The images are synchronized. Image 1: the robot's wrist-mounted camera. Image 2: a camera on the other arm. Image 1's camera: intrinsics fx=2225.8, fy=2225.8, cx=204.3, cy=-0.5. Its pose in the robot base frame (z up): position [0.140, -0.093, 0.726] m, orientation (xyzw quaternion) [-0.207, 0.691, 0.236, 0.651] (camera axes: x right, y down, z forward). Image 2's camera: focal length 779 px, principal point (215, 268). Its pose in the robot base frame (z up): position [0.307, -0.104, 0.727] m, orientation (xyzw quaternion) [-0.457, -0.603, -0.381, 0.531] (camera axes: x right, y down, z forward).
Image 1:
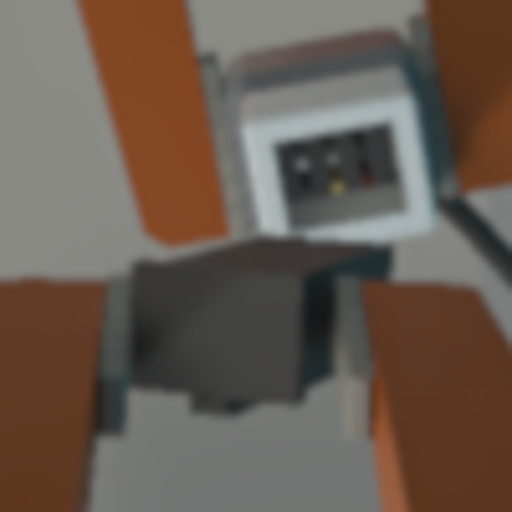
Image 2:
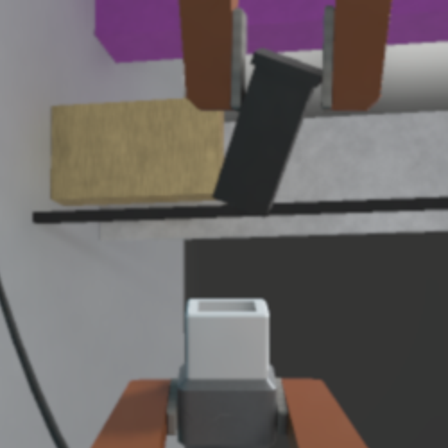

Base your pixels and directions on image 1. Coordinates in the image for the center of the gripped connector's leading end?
(327, 289)

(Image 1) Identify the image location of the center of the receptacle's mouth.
(341, 177)

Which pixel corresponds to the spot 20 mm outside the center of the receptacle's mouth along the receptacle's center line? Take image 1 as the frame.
(357, 243)

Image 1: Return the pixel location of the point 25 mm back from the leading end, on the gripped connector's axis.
(213, 332)

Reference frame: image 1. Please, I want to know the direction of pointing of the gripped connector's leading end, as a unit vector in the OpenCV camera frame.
[0.34, 0.02, 0.94]

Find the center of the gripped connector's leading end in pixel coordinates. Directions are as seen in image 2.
(242, 202)

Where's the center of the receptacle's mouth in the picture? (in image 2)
(226, 306)

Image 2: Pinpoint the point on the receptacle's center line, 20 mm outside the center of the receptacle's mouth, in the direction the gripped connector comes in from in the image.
(227, 190)

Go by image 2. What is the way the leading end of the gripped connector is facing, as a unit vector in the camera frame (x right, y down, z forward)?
[-0.30, 0.87, 0.39]

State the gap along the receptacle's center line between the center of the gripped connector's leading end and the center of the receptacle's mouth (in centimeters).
1.8 cm

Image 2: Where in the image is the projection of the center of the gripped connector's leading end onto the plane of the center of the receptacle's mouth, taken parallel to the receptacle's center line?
(241, 301)

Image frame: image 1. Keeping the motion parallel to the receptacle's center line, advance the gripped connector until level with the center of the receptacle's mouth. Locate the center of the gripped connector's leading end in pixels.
(316, 227)

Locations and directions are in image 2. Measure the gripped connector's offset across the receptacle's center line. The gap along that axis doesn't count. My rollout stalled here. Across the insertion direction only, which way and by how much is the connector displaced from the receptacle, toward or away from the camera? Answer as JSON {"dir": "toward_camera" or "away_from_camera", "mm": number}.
{"dir": "away_from_camera", "mm": 4}

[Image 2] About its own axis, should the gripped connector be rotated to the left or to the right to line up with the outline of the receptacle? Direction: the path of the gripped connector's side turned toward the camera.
right

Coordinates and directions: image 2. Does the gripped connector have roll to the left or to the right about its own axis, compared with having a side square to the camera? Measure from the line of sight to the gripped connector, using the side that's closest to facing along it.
left

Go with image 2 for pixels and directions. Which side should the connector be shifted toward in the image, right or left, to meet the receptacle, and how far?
Left, 3 mm

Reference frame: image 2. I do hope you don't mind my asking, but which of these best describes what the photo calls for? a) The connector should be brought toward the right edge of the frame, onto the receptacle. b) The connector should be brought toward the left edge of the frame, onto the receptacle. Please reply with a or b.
b

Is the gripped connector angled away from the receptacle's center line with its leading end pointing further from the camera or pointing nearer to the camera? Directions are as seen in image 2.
further

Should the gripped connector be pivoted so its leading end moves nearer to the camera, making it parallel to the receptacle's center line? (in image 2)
yes

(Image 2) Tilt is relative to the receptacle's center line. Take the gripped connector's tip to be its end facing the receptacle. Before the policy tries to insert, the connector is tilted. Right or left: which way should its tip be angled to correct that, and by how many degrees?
Right, 18 degrees

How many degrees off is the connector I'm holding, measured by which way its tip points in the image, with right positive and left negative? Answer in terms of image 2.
-18°
